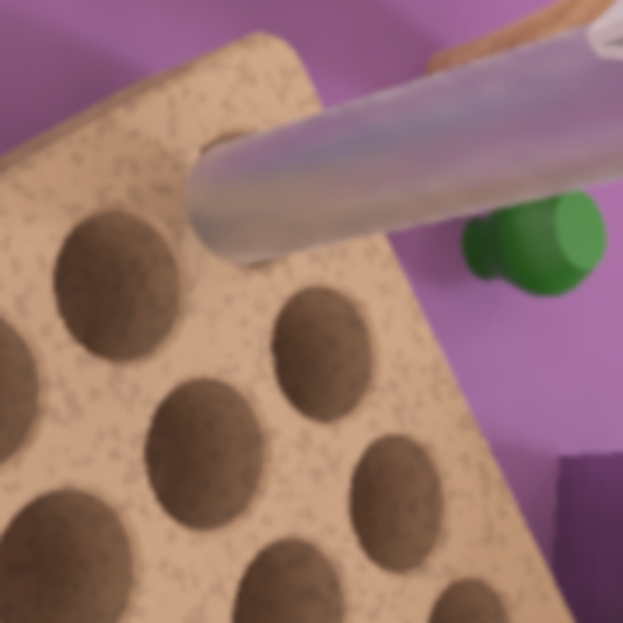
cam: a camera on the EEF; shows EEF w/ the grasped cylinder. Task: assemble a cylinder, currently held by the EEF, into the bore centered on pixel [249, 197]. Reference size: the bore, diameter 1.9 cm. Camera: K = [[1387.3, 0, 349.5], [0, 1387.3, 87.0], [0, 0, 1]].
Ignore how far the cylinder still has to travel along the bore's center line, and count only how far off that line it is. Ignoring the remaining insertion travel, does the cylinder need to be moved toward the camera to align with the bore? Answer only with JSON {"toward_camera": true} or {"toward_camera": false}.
{"toward_camera": false}
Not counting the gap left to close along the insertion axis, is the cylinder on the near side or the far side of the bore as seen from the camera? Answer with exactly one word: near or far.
near
